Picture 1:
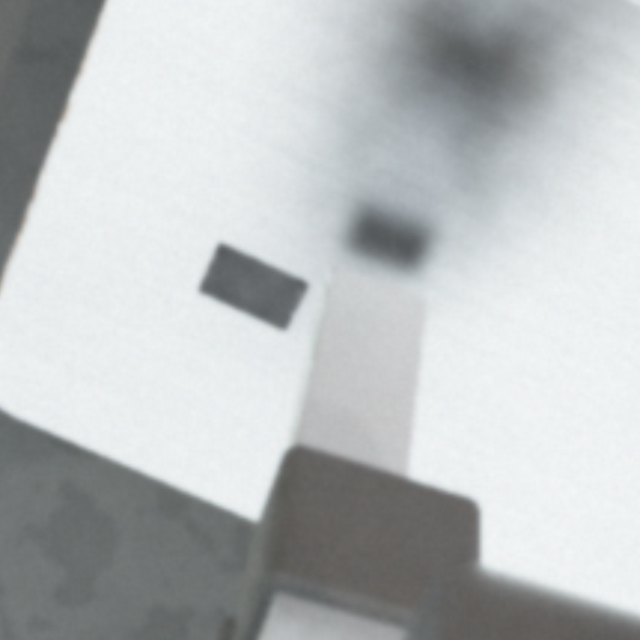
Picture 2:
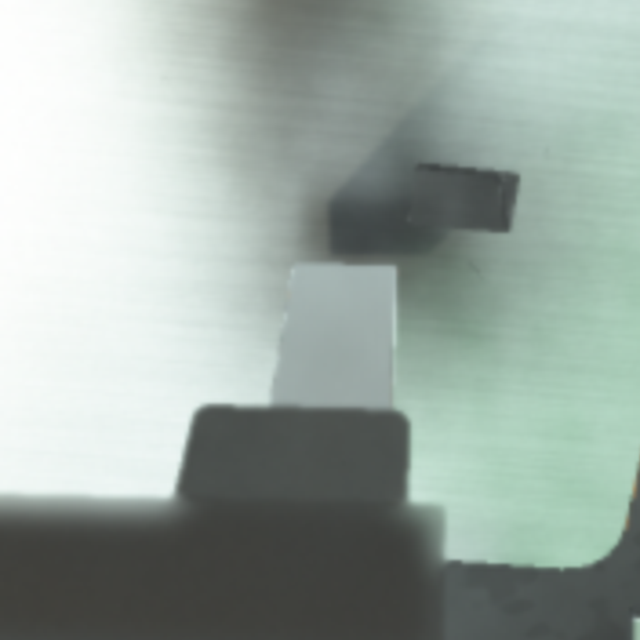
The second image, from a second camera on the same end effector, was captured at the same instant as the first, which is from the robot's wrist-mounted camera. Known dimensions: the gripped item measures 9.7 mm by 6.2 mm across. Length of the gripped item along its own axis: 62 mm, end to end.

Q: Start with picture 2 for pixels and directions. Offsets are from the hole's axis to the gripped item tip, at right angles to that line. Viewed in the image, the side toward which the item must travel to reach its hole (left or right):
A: Right
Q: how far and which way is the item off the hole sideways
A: 11.9 mm left
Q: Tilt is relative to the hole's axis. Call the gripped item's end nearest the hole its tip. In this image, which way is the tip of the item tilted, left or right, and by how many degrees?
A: Right, 3 degrees
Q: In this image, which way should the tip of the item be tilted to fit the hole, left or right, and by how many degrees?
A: Left, 3 degrees
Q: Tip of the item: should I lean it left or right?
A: Left.
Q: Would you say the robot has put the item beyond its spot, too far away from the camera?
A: Yes
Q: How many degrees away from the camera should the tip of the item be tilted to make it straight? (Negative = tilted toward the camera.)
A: -2°
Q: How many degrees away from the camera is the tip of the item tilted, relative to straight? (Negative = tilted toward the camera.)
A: 2°
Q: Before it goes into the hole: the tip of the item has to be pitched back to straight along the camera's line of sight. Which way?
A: Toward the lens
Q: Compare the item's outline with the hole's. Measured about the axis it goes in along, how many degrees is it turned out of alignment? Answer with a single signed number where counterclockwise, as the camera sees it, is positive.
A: +6 degrees
